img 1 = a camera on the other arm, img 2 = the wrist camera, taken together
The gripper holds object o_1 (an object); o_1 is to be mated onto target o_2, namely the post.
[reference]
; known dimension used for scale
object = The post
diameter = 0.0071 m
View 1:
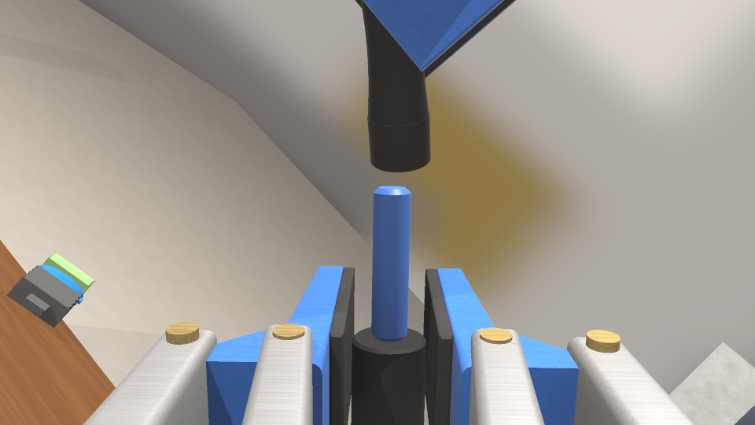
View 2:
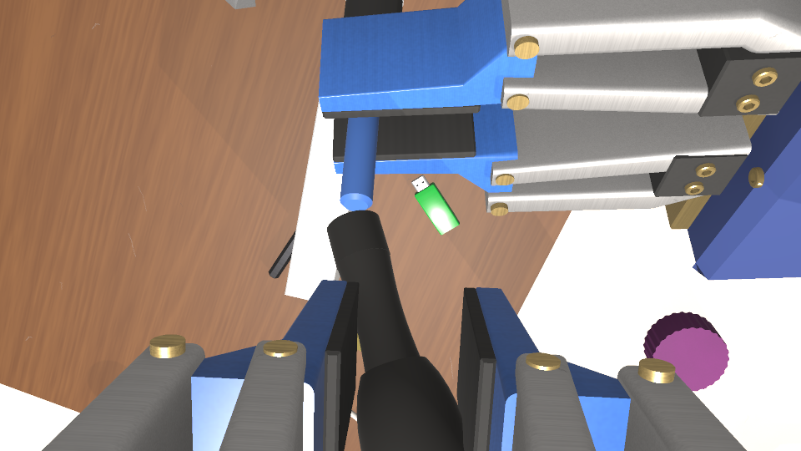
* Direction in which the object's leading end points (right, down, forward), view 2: [-0.27, -0.87, 0.41]
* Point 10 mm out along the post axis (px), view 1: [393, 133]
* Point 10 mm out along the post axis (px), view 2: [352, 247]
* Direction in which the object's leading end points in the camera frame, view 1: [0.06, 0.88, 0.46]
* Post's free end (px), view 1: [392, 187]
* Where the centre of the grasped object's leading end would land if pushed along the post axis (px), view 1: [400, 187]

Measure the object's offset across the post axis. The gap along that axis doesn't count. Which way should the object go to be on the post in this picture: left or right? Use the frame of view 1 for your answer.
left

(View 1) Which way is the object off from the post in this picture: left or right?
right
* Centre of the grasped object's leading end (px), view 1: [400, 160]

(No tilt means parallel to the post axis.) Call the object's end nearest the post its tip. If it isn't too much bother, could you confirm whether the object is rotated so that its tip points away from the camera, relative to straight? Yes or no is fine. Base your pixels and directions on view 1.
Yes
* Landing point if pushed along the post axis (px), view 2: [354, 202]
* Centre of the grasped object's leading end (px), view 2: [352, 223]

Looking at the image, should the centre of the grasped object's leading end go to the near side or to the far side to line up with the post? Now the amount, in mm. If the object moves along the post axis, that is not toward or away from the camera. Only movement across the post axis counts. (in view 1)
Near side, 0.1 mm
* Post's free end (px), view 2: [355, 205]

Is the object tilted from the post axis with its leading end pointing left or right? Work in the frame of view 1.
Right

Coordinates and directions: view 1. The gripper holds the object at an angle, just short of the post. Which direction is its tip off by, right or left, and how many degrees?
Right, 4.0 degrees
